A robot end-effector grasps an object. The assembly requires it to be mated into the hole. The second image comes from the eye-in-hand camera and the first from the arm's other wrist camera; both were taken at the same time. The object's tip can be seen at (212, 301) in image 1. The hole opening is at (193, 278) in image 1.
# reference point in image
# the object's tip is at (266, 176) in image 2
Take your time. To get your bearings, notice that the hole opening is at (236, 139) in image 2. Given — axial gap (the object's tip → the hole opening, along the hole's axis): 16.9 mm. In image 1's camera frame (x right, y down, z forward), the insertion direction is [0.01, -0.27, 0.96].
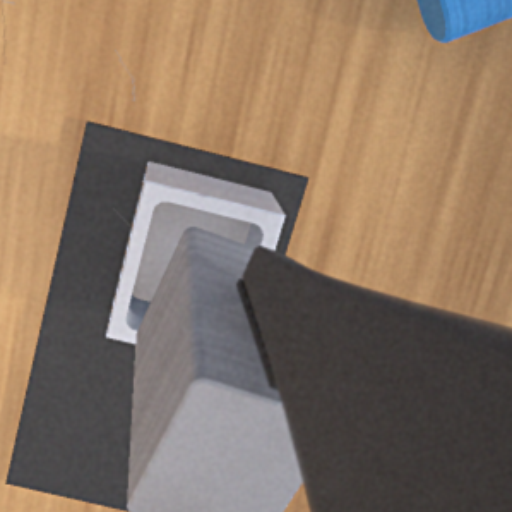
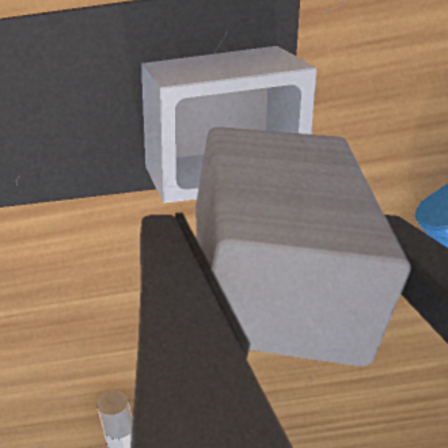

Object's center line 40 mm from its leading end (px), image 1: (226, 445)
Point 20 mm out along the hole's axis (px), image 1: (196, 309)
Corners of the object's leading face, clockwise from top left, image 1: (188, 225), (294, 262), (234, 369), (136, 337)
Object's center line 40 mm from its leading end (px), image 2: (292, 286)
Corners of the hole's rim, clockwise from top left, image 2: (174, 99), (302, 83), (295, 176), (176, 190)
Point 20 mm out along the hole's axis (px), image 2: (266, 170)
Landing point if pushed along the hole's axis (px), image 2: (242, 150)
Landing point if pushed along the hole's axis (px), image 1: (208, 275)
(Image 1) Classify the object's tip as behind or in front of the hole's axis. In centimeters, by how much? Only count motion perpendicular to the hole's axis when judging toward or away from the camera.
In front, 0.02 cm
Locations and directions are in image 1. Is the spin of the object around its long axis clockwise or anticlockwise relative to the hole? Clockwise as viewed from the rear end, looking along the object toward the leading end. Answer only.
Clockwise
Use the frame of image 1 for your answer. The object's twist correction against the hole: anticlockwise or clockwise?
The twist correction is anticlockwise.
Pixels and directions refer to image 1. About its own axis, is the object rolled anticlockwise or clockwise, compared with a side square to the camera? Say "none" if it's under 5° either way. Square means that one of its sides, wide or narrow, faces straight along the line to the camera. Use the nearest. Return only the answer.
Clockwise
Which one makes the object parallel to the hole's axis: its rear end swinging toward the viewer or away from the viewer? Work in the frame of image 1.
Toward
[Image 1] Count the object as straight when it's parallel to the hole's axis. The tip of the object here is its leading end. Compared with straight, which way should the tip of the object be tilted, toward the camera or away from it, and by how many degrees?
Away from the camera, 14°
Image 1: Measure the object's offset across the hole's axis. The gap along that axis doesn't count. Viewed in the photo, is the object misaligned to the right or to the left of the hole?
Right
